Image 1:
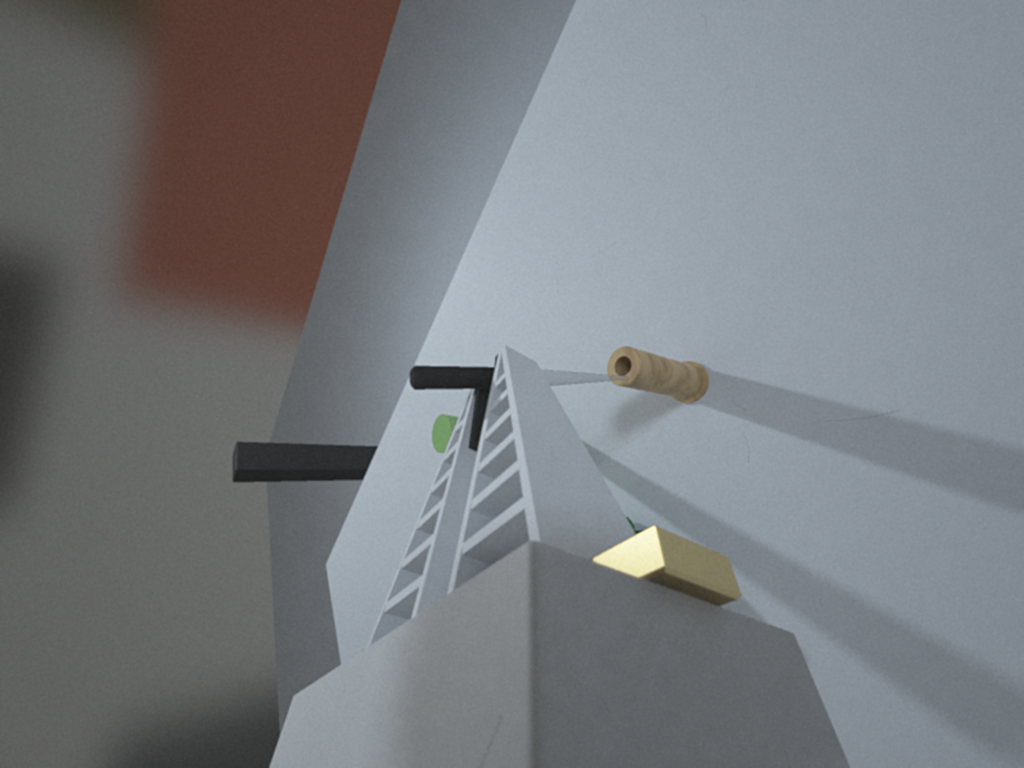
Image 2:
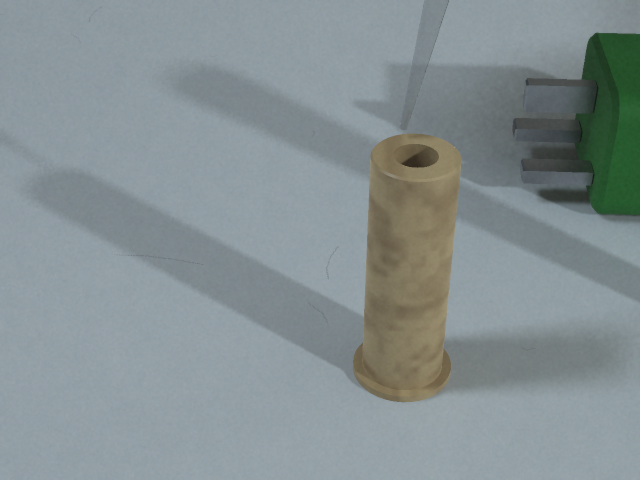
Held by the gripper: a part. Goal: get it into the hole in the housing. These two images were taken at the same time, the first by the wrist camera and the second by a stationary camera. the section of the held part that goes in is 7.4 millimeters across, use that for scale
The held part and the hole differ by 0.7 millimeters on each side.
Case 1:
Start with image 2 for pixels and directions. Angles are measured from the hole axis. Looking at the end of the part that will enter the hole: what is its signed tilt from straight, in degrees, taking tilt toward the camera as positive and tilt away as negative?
5°
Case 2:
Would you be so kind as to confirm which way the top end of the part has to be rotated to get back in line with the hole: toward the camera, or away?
Toward
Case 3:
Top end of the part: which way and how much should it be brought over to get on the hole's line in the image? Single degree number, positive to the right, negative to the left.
-10°
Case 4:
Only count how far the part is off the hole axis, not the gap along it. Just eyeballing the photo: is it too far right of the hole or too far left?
It's too far left.
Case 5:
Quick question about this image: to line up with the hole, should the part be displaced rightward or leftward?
It should be displaced rightward.
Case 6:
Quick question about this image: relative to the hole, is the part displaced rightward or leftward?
It's displaced leftward.
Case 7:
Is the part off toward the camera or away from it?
away
